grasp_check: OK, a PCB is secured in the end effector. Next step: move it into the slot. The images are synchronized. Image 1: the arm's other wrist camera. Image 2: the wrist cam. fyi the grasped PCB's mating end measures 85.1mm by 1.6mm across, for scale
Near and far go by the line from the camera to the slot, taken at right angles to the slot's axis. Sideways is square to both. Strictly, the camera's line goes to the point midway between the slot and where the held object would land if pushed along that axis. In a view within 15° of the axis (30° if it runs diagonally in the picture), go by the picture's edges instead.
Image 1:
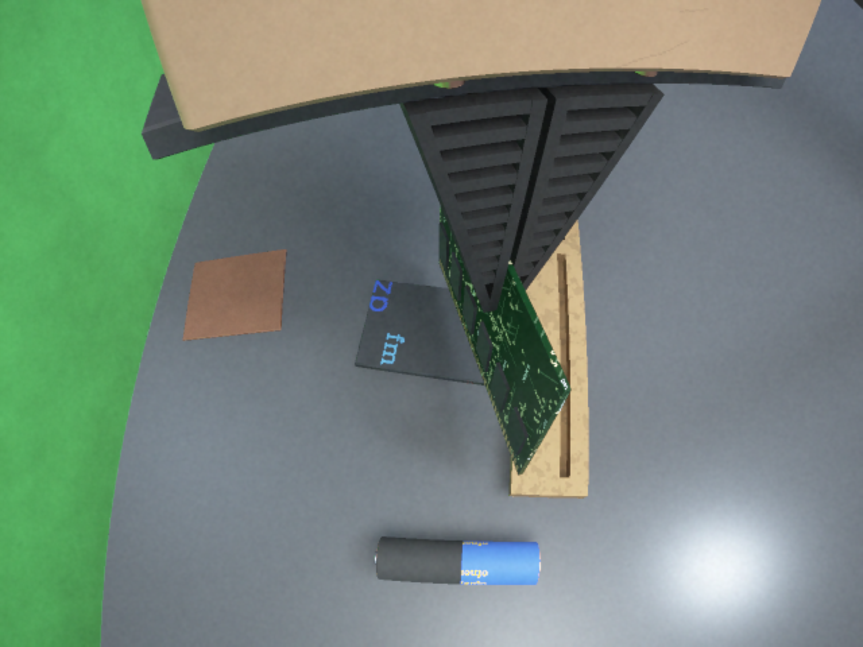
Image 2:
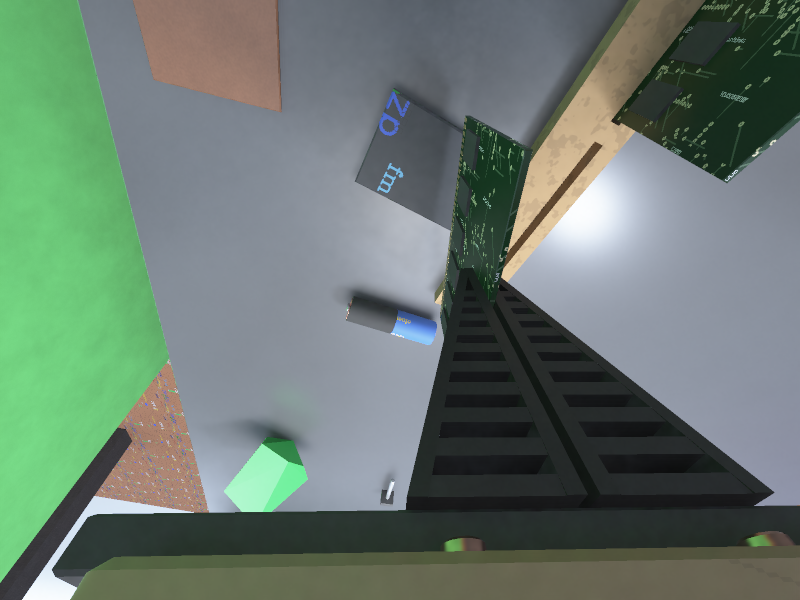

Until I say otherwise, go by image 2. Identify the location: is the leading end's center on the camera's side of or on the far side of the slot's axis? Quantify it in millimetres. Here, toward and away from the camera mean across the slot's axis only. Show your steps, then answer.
Image 2: leading end at (451, 234), slot at (521, 241)
Image 1: leading end at (476, 357), slot at (565, 355)
Let g be the gap along the axis, d the offset away from image 2's camera, and s the offset to the right in image 2
s ≈ -26.6 mm
In image 2 it looks -13.4 mm out along the axis: 0.57 g + 0.81 d + 0.13 s = -13.4
In image 1 it looks -25.9 mm across the axis (right is positive): 0.94 d + 0.33 s = -25.9
Solving: g = 8.4 mm, d = -18.2 mm
=> 18.2 mm to the camera's side
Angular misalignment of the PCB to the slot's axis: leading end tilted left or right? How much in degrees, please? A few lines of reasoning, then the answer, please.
Leading end at (451, 234)
20 mm back along its center line: (460, 257)
If it were straight, that would be at (454, 262)
The difference has a component of 7.1 px right
At about 2.8 px/mm, that's 7.1 / 2.8 = 2.5 mm
Its rear end leans asin(2.5 / 20) = 7° that way, so its leading end points left
=> 7 deg left
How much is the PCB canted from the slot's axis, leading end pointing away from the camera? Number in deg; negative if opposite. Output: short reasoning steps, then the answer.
If it were straight, the PCB would be seen about 31° from end-on
It's seen about 26° from end-on
Its rear end leans 31 - 26 = 5° towards the camera, so its leading end points away from the camera
=> 5
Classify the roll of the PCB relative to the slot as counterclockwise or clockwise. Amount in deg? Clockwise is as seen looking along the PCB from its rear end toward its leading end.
21 deg counterclockwise
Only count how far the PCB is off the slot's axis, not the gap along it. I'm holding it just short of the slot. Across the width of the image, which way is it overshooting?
To the left.
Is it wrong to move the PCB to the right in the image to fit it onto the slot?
No
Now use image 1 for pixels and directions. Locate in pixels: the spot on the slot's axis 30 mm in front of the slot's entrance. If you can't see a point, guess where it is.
(583, 317)
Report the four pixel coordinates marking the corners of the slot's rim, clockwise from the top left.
(556, 253), (565, 254), (570, 477), (559, 476)
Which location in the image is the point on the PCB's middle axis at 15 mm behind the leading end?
(480, 333)
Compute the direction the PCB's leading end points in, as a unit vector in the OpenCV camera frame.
[0.00, 0.56, 0.83]
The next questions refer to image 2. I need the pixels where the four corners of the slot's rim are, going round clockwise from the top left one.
(594, 141), (602, 146), (472, 306), (466, 304)
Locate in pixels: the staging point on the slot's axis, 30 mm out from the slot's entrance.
(538, 284)
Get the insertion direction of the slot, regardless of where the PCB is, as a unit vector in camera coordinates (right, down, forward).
[0.07, -0.67, 0.74]
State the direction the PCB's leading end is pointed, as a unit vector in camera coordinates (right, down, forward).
[-0.02, -0.58, 0.81]
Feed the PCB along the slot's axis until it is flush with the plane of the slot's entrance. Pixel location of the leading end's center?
(450, 224)
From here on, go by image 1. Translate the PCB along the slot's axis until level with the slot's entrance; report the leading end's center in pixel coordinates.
(475, 365)
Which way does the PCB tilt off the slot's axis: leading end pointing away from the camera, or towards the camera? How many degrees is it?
8 deg towards
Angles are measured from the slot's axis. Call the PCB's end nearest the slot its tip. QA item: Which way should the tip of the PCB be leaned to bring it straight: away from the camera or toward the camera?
The tip should be leaned 8° away from the camera.
